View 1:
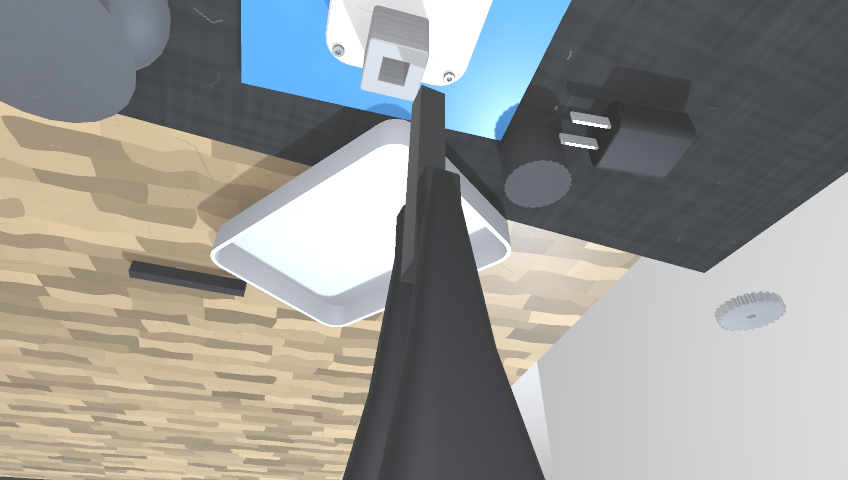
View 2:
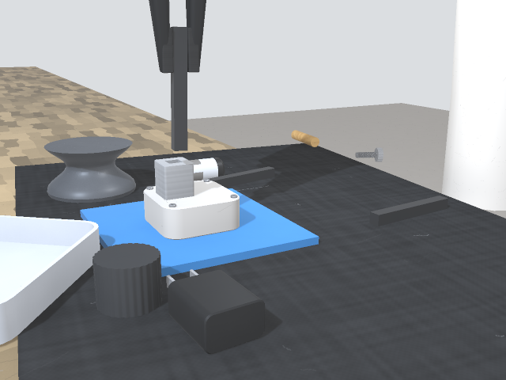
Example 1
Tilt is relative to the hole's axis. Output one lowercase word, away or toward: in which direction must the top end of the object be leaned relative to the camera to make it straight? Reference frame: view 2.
toward
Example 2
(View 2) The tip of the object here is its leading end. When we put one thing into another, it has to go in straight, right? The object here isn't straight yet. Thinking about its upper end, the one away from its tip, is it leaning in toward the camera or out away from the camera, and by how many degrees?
Out away from the camera, 2 degrees.
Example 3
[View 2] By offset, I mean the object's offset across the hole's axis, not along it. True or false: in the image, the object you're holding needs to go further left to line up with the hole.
True
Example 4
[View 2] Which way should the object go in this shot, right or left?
It should go left.
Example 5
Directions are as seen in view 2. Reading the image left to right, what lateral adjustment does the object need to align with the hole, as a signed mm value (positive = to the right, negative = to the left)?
-3.8 mm
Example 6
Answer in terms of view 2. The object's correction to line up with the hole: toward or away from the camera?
Away
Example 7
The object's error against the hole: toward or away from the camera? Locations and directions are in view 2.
Toward
